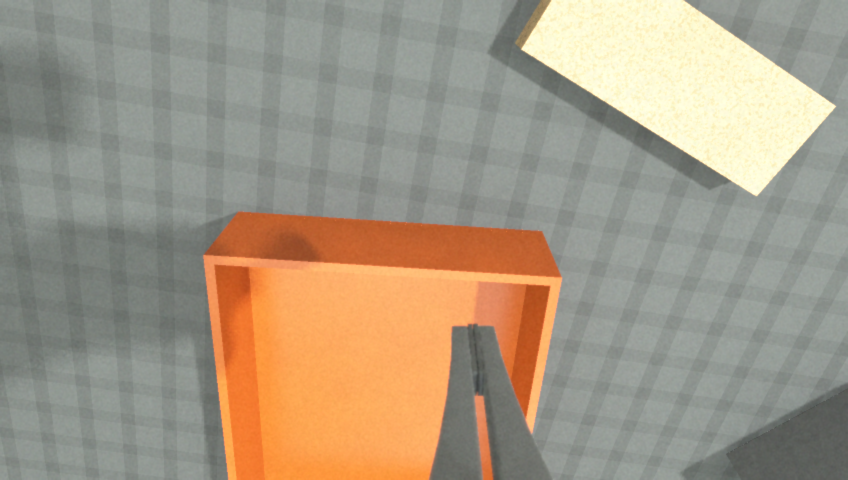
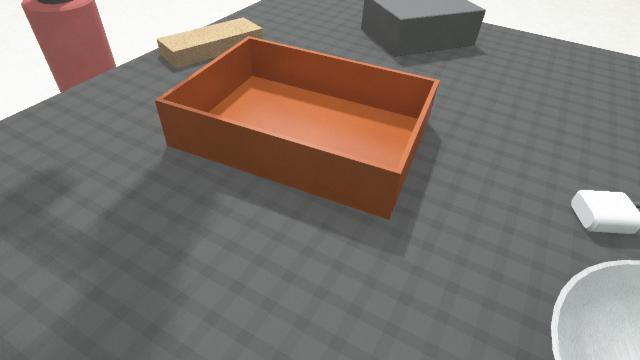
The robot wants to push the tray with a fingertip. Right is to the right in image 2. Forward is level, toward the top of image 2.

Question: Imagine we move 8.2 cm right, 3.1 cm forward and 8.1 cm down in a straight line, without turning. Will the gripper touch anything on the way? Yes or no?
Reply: No
